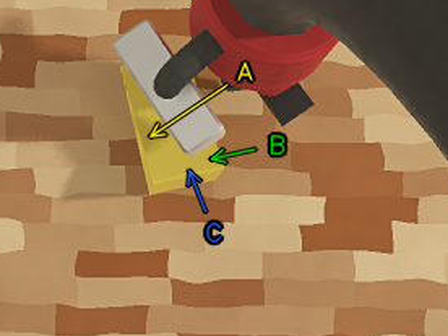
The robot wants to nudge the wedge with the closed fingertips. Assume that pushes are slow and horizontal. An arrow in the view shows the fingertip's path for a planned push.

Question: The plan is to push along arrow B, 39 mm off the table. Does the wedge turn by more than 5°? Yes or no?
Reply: Yes
